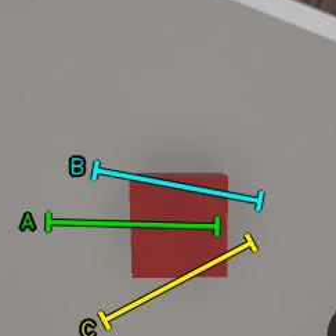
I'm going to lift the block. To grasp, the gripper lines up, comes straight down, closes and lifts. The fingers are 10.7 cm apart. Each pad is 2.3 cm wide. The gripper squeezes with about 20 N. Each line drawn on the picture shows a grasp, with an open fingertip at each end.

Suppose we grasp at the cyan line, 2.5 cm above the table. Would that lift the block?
Yes.
